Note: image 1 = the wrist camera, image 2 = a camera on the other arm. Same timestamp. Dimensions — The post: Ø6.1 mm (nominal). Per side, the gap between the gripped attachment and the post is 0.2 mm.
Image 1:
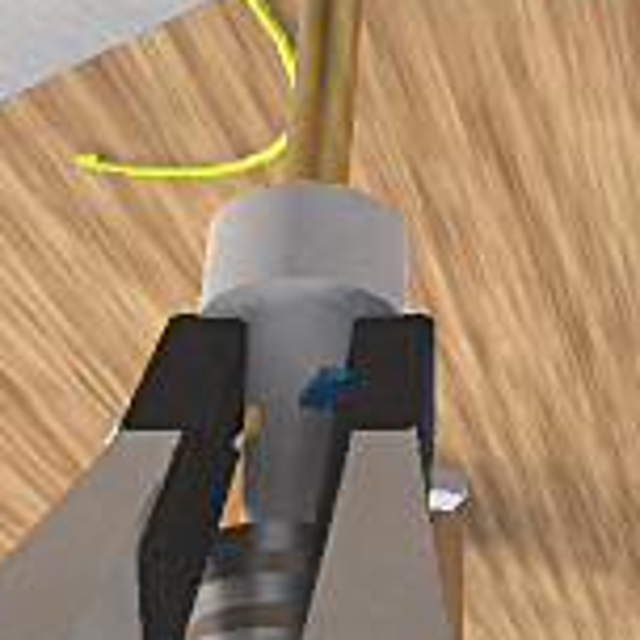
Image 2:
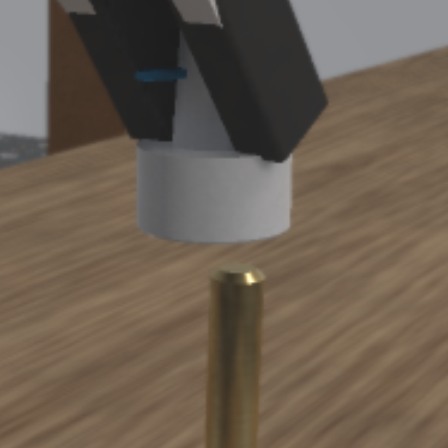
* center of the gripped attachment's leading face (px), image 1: x=309, y=235
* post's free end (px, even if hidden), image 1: x=313, y=207
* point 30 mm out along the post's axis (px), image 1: x=282, y=542
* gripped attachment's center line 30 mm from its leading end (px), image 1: x=282, y=593
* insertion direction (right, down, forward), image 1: [0.00, -0.74, 0.67]
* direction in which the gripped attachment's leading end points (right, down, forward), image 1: [-0.02, -0.73, 0.68]
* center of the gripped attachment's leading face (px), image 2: x=212, y=226
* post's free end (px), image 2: x=237, y=268
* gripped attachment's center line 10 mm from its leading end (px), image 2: x=213, y=135
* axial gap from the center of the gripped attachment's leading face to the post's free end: 5.5 mm
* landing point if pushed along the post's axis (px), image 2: x=210, y=274
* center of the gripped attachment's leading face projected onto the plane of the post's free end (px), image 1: x=314, y=181
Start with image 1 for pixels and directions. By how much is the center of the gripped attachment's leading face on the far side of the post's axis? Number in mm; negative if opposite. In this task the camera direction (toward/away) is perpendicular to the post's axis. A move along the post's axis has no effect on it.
-4.2
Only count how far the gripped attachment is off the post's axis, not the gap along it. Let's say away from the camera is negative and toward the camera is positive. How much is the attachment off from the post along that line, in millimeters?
+4.2 mm
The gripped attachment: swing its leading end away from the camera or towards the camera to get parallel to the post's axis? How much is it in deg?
towards, 1°
